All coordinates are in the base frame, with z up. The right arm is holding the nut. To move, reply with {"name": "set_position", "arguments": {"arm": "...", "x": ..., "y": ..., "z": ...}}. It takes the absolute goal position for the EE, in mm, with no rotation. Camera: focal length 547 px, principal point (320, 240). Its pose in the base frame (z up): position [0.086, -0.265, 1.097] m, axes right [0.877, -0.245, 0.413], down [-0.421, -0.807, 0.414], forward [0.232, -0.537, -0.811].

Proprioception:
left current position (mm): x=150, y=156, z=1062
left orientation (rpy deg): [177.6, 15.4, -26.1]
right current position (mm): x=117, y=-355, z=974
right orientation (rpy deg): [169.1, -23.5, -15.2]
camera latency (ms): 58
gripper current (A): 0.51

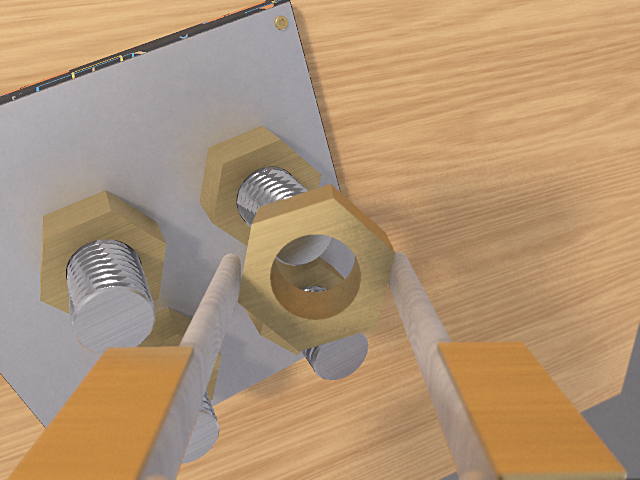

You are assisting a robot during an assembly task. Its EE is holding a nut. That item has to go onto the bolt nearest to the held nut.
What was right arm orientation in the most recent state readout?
[169.1, -23.5, -15.2]
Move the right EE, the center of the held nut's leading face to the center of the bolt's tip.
{"name": "set_position", "arguments": {"arm": "right", "x": 118, "y": -354, "z": 963}}
